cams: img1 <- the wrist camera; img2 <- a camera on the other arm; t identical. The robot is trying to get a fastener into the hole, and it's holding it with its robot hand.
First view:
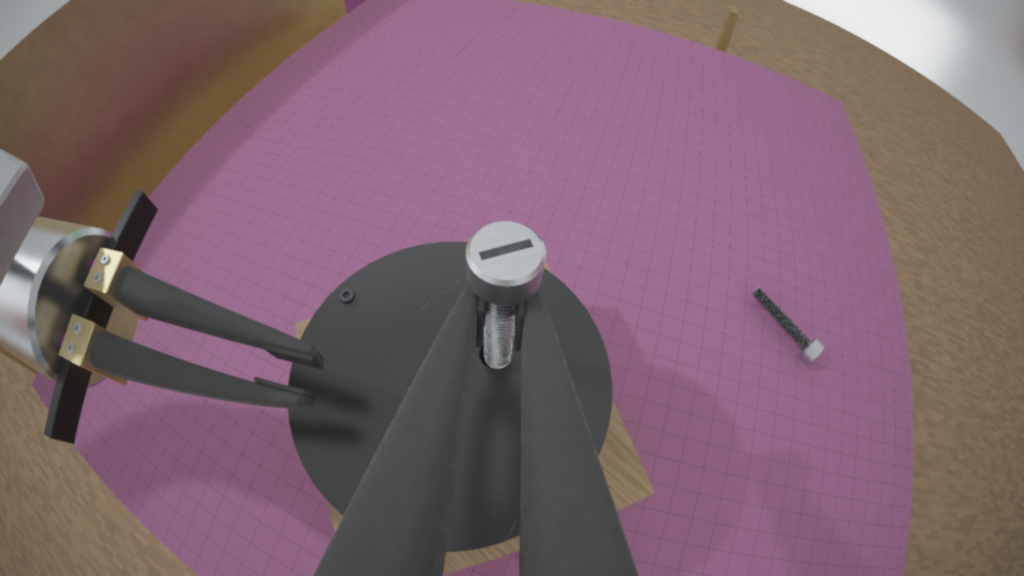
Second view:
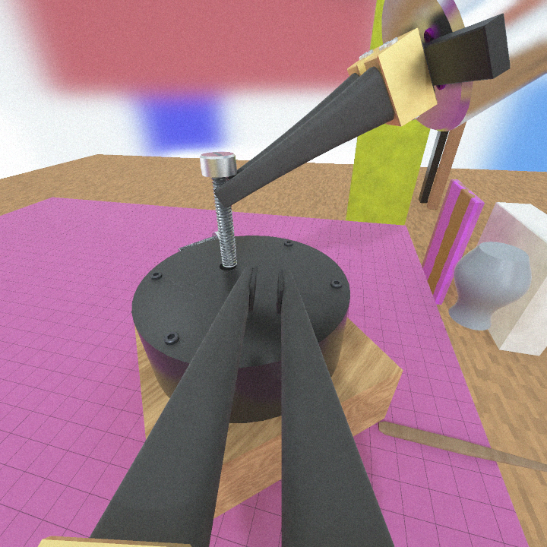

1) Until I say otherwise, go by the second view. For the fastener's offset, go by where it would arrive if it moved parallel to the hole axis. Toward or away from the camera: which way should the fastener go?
Toward the camera
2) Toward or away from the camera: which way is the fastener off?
Away from the camera
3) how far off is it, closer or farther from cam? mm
farther, 1.2 mm
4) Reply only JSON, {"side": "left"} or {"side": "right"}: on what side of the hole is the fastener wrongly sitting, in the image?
{"side": "right"}
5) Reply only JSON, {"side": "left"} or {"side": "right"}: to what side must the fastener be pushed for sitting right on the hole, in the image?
{"side": "left"}
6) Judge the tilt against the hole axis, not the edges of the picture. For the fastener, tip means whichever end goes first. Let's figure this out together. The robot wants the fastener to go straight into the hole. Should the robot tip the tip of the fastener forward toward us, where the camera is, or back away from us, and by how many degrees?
Back away from us, 2 degrees.
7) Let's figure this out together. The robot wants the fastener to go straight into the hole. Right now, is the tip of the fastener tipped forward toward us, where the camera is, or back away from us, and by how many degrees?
Forward toward us, 2 degrees.
